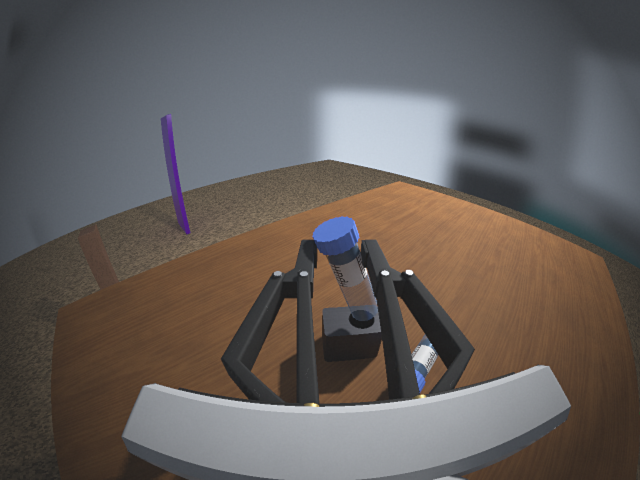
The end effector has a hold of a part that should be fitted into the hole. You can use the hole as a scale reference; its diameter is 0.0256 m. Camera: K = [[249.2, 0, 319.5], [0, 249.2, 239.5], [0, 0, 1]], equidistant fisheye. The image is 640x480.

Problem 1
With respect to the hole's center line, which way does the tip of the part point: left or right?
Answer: right

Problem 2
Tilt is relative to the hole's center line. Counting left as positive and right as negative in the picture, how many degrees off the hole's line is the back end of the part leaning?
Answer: 19.3°

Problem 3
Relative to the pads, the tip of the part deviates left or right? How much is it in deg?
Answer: right, 20.6 degrees

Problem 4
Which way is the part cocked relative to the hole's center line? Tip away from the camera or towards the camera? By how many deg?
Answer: away, 7.9 degrees

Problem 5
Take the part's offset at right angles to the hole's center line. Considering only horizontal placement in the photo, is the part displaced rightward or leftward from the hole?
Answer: It's displaced rightward.

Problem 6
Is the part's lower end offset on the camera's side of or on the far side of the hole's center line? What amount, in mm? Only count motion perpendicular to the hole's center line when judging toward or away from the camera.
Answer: camera's side, 6.1 mm

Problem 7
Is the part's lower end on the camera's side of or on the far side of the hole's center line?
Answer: camera's side
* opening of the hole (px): [361, 319]
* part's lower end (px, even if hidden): [365, 310]
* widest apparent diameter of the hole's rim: 26 px
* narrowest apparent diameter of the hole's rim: 19 px
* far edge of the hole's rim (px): [363, 310]
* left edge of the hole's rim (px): [348, 317]
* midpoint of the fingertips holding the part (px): [339, 247]
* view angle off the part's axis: 41.8 degrees
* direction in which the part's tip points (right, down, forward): [0.35, 0.80, 0.49]
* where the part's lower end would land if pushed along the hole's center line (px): [363, 323]
